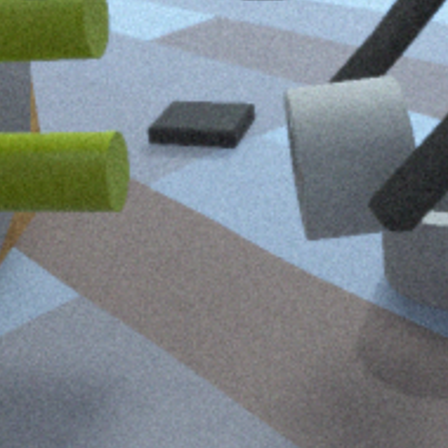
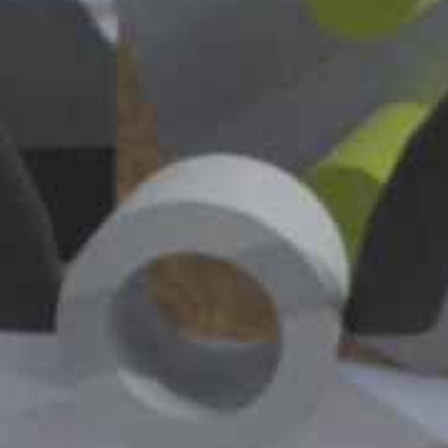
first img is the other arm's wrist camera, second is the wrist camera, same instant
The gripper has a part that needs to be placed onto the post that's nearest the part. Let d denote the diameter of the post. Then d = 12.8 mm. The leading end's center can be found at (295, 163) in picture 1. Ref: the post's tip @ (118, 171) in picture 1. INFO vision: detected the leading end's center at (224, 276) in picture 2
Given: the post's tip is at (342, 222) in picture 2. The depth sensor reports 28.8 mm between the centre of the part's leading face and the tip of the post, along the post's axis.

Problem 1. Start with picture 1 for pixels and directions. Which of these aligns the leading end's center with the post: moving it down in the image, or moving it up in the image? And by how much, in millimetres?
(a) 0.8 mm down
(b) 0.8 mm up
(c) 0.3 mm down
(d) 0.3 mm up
a

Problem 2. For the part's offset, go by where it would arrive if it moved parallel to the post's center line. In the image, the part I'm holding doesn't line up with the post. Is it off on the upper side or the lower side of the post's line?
upper

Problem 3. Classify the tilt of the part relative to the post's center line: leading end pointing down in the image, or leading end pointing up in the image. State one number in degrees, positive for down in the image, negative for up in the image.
6

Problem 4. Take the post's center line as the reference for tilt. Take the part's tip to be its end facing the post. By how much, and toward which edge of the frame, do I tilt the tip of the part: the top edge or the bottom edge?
6° toward the top edge

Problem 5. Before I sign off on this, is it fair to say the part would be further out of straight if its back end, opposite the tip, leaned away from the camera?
Yes

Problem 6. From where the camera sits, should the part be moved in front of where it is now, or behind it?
behind

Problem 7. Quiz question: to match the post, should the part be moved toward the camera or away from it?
Away from it
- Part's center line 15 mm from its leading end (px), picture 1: (396, 151)
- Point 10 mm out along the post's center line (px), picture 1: (178, 170)
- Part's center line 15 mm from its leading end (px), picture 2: (195, 333)
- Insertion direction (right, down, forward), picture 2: [0.31, -0.33, 0.89]
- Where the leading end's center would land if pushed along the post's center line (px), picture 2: (310, 192)
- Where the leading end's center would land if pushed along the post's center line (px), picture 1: (109, 166)
